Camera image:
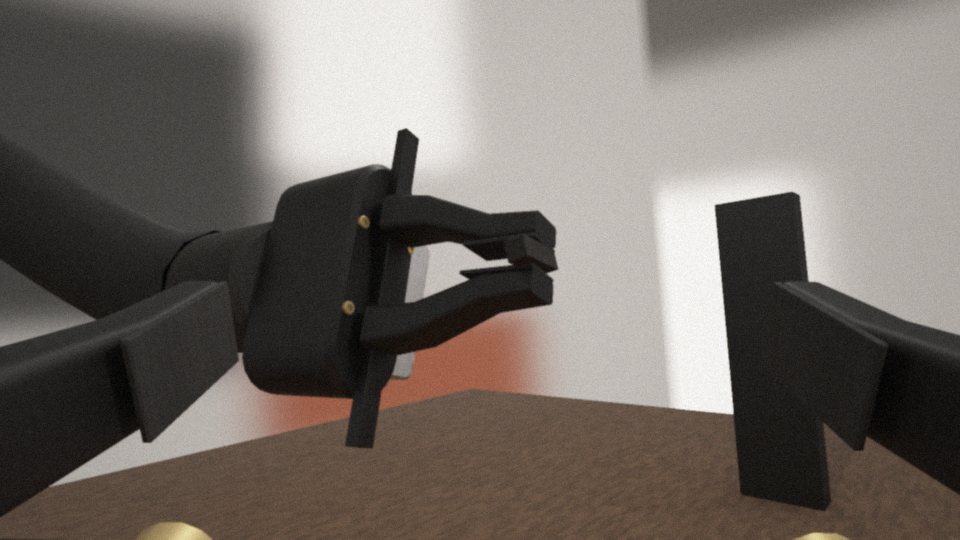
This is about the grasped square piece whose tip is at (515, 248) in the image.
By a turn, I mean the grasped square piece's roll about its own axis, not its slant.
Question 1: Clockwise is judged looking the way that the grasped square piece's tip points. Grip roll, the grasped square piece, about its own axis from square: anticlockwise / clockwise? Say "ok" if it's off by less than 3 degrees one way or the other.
clockwise
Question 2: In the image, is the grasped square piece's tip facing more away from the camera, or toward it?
toward
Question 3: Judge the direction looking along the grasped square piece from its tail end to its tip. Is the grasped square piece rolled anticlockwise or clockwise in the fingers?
clockwise
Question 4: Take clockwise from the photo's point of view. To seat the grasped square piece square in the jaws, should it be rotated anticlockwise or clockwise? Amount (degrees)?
clockwise, 13 degrees
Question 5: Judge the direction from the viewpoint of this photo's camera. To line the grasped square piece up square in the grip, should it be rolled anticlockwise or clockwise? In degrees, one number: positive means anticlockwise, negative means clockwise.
-13
